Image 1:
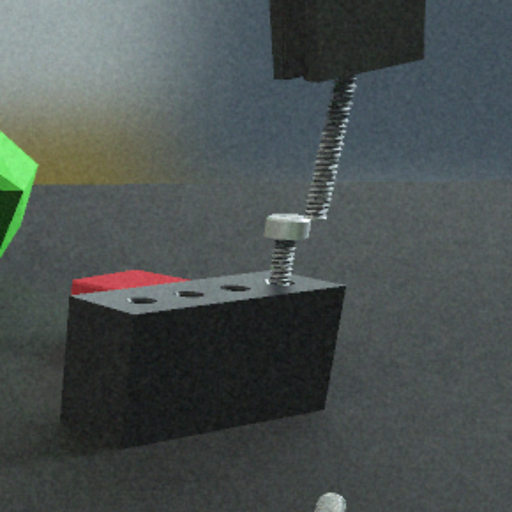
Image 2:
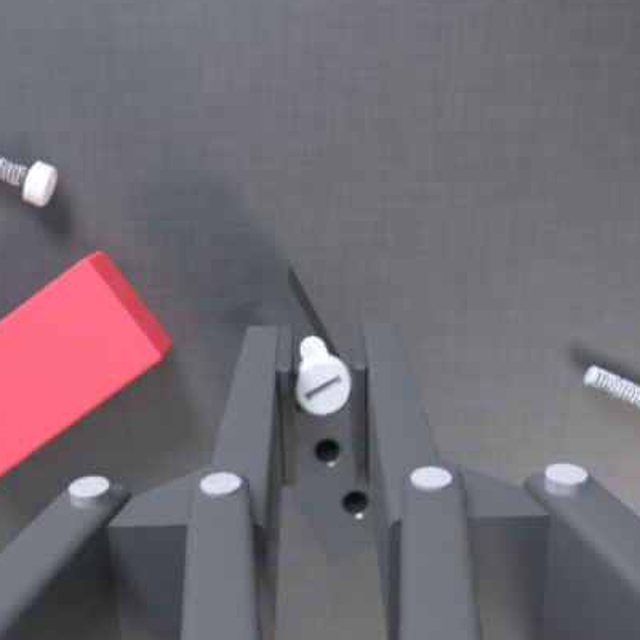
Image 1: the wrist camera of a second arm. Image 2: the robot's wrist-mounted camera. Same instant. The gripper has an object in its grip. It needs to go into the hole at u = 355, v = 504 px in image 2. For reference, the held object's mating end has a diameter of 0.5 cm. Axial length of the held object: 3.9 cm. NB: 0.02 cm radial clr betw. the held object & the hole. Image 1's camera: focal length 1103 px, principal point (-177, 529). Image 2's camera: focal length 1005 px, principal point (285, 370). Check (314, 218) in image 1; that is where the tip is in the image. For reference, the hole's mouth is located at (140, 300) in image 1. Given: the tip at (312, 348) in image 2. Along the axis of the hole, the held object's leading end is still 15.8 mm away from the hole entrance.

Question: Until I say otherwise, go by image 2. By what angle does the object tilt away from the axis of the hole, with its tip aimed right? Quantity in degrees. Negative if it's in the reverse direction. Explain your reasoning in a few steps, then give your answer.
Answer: Tip at (312, 348)
30 mm back along its center line: (320, 377)
If it were straight, that would be at (312, 383)
The difference has a component of 8.7 px right
At about 5.85 px/mm, that's 8.7 / 5.85 = 1.5 mm
Its back end leans asin(1.5 / 30) = 3° that way, so its tip points left
=> -3
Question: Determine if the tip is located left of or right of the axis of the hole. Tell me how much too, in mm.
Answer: 6.8 mm left
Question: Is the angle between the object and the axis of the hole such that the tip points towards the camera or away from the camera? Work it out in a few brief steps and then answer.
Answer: If it were straight, the object would be seen about 11° from end-on
It's seen about 10° from end-on
Its back end leans 11 - 10 = 1° towards the camera, so its tip points away from the camera
=> away
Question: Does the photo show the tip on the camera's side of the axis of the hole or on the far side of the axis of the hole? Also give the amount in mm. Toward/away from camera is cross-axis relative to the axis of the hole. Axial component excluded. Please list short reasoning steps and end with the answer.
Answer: Image 2: tip at (312, 348), hole at (355, 504)
Image 1: tip at (314, 218), hole at (140, 300)
Let g be the gap along the axis, d the offset away from image 2's camera, and s the offset to the right in image 2
s ≈ -6.8 mm
In image 2 it looks -31.5 mm out along the axis: 0.35 g + 0.94 d + 0.04 s = -31.5
In image 1 it looks 19.2 mm out along the axis: 0.98 g - 0.06 d - 0.19 s = 19.2
Solving: g = 15.9 mm, d = -39.1 mm
=> 39.1 mm to the camera's side
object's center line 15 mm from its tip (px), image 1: (330, 147)
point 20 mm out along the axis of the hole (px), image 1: (150, 206)
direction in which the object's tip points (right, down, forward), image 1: [-0.02, 0.90, 0.44]
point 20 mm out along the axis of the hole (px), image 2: (359, 538)
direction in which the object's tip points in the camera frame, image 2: [-0.02, -0.18, 0.98]
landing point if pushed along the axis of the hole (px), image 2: (312, 334)
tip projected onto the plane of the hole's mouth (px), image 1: (303, 290)
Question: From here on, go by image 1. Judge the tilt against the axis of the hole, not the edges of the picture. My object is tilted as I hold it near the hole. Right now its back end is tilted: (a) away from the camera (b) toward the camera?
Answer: b
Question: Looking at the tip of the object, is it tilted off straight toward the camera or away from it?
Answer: Away
